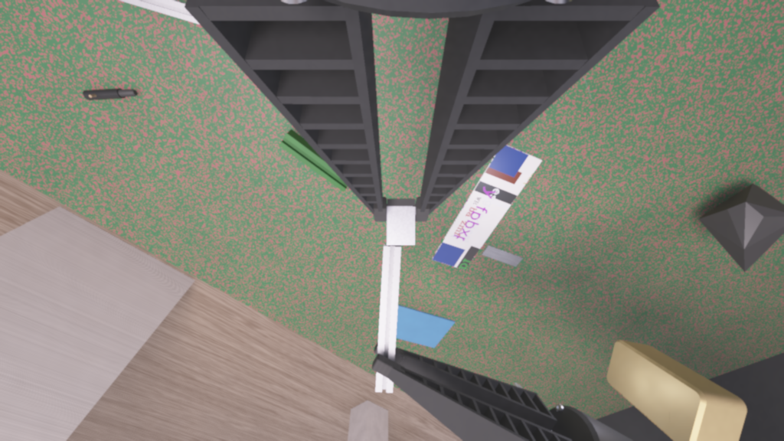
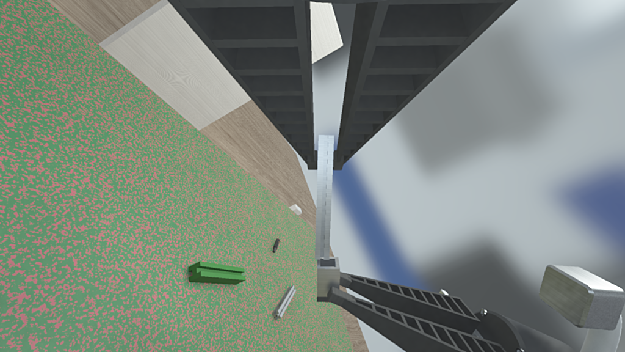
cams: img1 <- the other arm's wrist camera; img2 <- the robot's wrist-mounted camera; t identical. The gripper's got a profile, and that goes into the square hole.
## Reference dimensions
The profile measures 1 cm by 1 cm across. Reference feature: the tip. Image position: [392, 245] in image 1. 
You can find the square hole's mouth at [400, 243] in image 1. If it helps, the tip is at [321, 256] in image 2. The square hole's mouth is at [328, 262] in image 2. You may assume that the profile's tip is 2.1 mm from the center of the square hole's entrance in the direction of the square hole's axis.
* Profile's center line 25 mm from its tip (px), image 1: [390, 287]
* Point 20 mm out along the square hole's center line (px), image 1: [400, 277]
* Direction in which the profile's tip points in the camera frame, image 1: [0.06, -1.00, -0.04]
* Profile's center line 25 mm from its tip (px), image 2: [323, 222]
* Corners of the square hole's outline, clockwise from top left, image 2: [320, 258], [335, 258], [336, 266], [320, 266]
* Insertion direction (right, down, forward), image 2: [0.00, 0.98, 0.18]
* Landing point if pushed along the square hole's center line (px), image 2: [321, 258]
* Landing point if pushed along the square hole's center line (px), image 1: [392, 241]
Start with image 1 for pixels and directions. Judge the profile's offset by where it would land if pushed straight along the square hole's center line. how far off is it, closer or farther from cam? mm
farther, 4.3 mm
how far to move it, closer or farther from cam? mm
closer, 4.3 mm
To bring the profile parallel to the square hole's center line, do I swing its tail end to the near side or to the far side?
Far side
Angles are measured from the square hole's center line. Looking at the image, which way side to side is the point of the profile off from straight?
Right
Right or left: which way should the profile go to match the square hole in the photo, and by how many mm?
Right, 4.7 mm
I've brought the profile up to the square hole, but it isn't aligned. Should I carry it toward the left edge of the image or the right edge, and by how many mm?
The right edge, 4.7 mm
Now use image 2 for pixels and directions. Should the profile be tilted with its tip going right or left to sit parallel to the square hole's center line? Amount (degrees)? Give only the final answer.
1.5° right
